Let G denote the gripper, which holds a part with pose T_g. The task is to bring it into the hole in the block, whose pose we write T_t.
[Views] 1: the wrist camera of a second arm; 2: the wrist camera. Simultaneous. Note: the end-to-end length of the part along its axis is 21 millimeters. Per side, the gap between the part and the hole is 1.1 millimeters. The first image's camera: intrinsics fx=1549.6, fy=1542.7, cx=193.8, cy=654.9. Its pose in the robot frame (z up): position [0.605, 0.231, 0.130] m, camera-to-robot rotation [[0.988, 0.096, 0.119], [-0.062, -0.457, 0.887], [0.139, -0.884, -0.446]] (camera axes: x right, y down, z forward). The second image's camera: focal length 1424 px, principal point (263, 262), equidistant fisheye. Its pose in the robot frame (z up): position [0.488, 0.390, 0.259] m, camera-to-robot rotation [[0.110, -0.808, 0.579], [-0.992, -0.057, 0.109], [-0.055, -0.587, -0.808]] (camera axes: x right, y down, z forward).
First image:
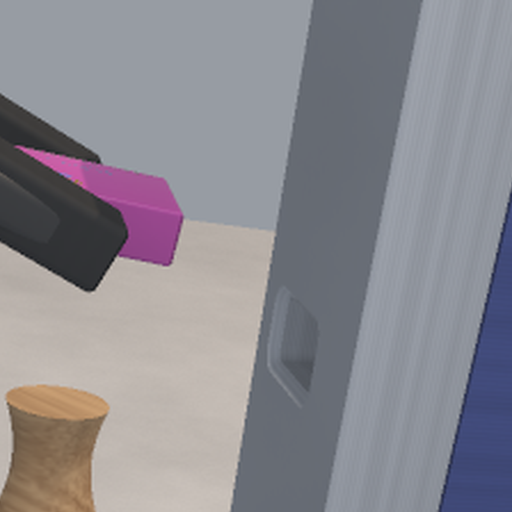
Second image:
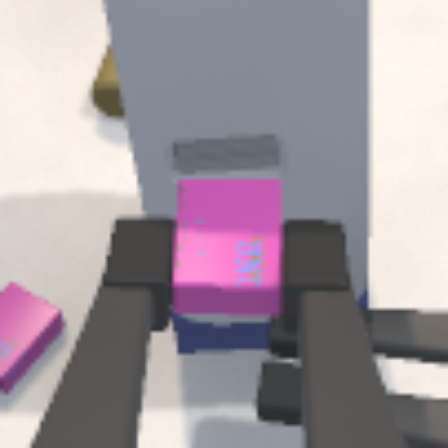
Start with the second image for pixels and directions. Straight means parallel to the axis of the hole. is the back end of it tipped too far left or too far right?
left
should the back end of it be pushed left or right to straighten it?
right
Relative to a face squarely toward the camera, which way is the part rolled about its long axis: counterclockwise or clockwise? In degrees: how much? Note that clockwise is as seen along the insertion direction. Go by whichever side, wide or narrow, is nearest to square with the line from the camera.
counterclockwise, 1°
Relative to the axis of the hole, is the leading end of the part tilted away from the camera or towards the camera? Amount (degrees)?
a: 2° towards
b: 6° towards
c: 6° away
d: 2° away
c
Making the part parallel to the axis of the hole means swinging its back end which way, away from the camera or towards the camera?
away
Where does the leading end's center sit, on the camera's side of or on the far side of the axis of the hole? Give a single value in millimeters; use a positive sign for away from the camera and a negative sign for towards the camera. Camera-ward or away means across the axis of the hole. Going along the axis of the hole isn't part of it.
-14.2
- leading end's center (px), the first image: (169, 222)
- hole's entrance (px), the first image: (291, 345)
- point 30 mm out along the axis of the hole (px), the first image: (58, 326)
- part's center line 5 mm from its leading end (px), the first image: (129, 213)
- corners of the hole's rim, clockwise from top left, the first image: (279, 293), (316, 331), (303, 400), (268, 358)
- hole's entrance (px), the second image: (226, 160)
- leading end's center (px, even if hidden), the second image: (230, 192)
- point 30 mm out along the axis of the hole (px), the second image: (231, 312)
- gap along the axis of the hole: 18.1 mm
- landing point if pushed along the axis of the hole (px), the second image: (227, 102)
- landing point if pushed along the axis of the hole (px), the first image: (313, 236)
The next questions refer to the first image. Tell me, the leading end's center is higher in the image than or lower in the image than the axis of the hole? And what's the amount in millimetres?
higher, 13.5 mm
